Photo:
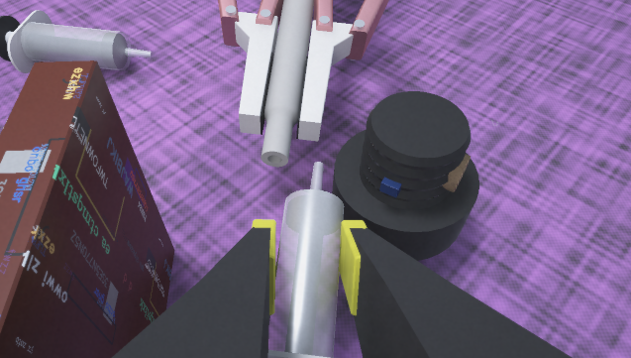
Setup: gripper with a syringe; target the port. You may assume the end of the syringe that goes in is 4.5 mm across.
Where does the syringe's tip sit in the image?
(318, 164)

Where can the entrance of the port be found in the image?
(274, 159)

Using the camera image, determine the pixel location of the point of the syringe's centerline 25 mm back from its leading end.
(312, 222)

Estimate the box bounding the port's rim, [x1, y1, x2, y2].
[267, 155, 281, 163]

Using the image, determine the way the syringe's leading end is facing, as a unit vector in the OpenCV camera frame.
[0.12, -0.87, 0.47]

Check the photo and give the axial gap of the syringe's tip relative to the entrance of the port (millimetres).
1.4

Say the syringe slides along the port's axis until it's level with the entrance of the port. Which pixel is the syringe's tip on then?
(319, 161)

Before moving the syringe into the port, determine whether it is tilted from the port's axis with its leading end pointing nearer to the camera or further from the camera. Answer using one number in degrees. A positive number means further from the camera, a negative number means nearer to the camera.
2.6

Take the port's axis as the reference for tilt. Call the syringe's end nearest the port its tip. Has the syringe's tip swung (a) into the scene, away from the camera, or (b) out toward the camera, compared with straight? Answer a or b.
a

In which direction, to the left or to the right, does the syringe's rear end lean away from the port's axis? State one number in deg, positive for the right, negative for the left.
-0.2

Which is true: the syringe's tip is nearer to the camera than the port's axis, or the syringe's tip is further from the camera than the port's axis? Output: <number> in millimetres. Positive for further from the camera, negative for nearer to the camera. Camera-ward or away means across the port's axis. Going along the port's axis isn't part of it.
-2.5

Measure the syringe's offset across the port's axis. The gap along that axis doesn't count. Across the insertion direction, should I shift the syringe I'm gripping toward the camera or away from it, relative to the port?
I should shift it away from the camera.
